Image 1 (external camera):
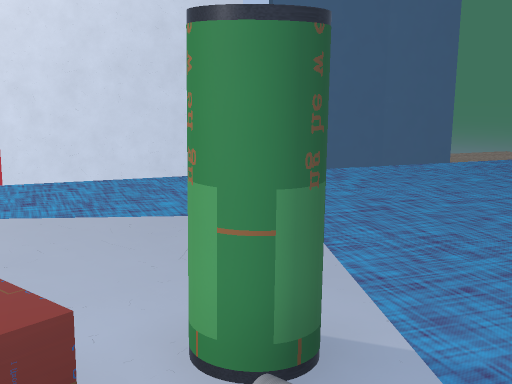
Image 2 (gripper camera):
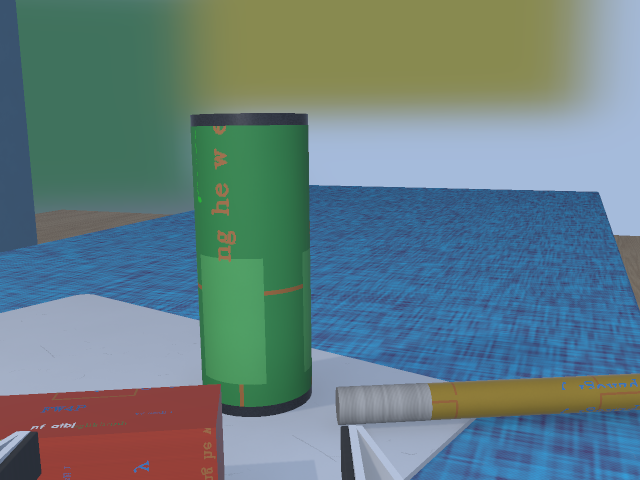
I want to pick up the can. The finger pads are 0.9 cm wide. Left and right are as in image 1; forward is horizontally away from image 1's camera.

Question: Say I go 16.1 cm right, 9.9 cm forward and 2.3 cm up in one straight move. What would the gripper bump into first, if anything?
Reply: The can
